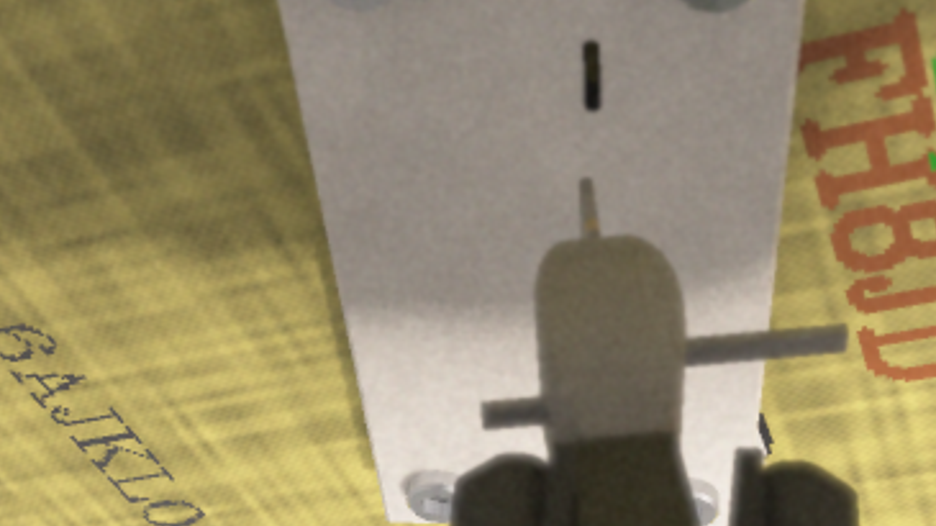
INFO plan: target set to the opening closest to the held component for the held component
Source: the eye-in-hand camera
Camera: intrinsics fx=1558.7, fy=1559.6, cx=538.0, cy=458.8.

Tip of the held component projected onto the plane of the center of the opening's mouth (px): (591, 136)
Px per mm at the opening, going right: 15.7
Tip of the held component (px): (586, 207)

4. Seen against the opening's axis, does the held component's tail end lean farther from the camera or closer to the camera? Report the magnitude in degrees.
Closer, 1°
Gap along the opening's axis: 6.8 mm
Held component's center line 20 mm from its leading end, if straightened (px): (568, 457)

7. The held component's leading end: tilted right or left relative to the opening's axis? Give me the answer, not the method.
Left

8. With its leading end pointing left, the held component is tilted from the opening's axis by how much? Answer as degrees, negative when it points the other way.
+9

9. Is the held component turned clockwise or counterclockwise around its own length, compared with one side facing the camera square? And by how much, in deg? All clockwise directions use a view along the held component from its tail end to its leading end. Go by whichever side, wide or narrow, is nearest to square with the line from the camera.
Clockwise, 5°

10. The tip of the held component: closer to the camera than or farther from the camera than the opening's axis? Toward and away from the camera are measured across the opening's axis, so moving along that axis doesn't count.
Farther

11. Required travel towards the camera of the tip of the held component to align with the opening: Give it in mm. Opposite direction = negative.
+4.9
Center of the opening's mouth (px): (591, 76)
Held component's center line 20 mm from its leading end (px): (622, 453)
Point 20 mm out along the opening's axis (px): (575, 307)
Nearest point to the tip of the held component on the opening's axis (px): (586, 148)
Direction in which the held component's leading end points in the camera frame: [-0.08, -0.78, 0.62]
